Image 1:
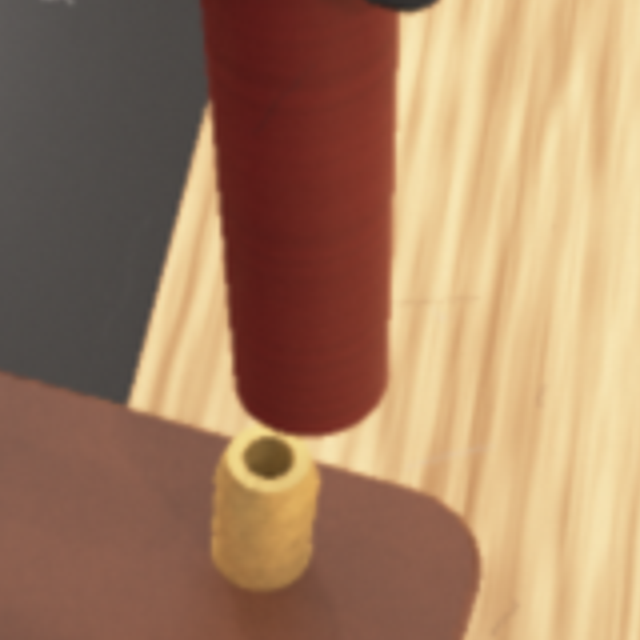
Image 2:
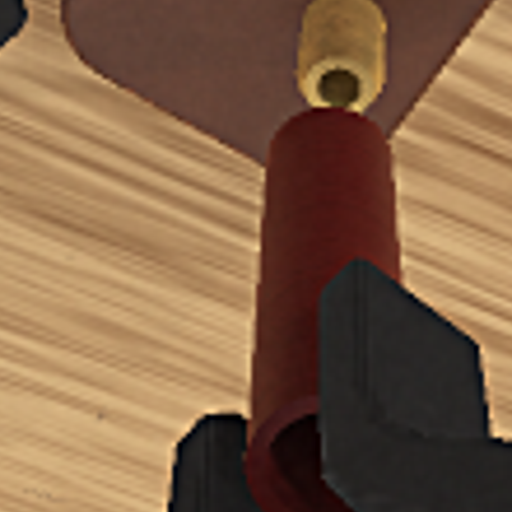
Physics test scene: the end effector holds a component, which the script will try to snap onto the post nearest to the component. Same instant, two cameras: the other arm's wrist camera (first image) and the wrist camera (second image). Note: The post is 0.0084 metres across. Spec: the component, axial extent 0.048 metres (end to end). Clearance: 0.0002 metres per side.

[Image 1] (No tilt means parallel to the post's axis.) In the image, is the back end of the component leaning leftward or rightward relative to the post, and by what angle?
Leftward, 5°

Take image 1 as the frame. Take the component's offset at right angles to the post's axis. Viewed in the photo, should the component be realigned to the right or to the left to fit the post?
Left
